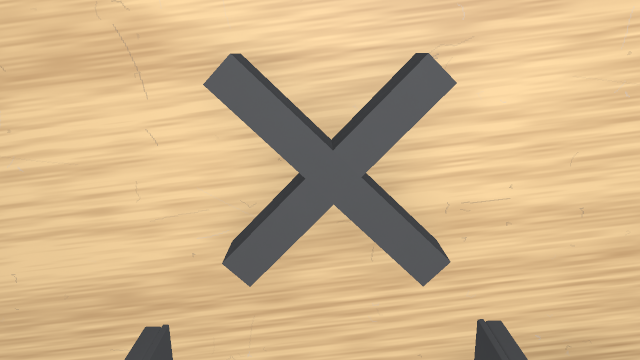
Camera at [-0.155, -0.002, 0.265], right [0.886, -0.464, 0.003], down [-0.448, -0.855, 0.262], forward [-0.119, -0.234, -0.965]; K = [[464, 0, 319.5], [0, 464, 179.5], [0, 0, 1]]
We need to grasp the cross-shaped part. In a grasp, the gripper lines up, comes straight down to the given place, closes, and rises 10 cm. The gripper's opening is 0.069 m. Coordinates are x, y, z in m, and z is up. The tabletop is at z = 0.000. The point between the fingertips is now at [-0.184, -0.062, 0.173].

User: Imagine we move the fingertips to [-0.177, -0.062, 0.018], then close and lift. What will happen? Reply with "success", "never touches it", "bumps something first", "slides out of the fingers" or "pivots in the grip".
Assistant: success
